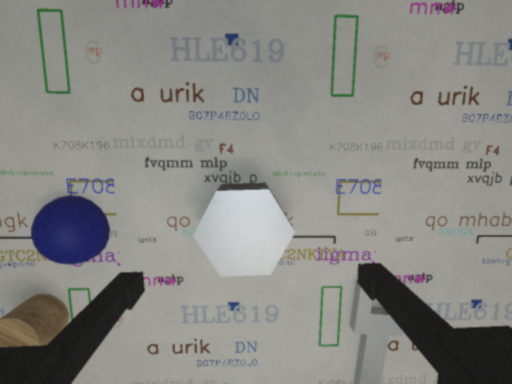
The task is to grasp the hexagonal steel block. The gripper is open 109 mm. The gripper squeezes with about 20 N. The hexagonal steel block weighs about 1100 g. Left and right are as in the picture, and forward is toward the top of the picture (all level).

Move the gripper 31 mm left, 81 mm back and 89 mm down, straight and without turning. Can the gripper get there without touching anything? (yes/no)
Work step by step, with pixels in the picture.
Path of the gripper's tip: (251, 276) to (215, 317)
Height above the table: 101 mm to 12 mm
Nothing is in the way.
Answer: yes

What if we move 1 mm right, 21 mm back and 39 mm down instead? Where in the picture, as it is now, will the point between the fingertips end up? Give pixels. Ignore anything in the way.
(253, 279)

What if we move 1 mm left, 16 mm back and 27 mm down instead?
(250, 281)
